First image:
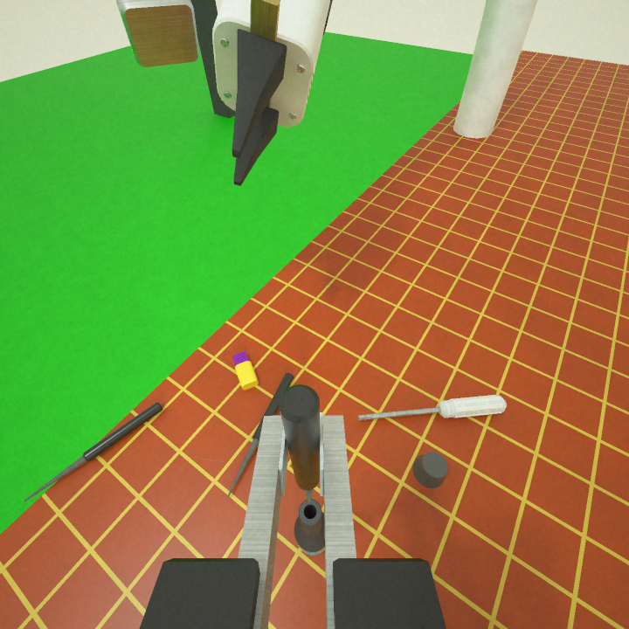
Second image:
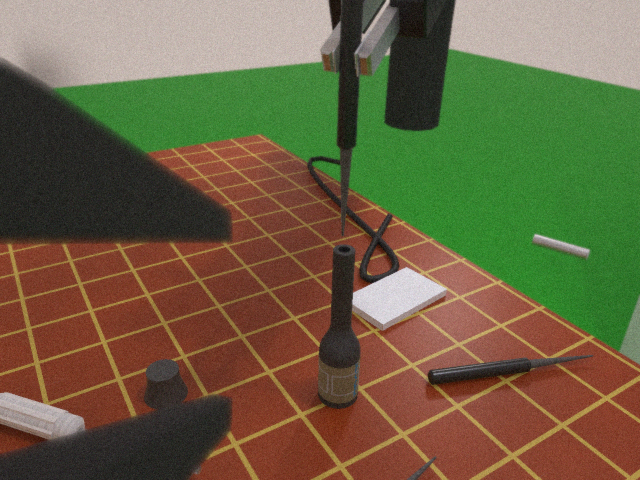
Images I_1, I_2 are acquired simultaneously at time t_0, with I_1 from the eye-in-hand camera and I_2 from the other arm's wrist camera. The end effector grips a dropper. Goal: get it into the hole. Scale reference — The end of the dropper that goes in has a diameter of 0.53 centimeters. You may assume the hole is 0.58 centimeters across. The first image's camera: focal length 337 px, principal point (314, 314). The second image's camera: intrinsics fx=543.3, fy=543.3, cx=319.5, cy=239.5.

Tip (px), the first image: (310, 502)
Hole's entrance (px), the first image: (310, 511)
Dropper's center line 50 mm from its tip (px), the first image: (306, 471)
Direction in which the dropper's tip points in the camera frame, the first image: [0.01, 0.63, 0.78]
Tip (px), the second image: (342, 235)
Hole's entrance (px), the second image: (344, 249)
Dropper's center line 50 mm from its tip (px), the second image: (347, 127)
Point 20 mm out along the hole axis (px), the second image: (345, 210)
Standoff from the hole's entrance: 8.3 mm
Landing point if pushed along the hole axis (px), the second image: (341, 251)
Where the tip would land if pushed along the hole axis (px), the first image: (310, 505)
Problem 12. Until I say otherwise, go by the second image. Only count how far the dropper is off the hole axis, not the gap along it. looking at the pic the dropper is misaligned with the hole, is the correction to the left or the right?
to the right
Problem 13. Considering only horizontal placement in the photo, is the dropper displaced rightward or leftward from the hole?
It's displaced leftward.
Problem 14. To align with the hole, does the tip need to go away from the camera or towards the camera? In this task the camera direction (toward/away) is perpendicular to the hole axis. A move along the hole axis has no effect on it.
Away
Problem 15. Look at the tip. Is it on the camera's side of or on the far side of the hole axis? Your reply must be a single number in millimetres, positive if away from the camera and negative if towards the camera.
-2.2
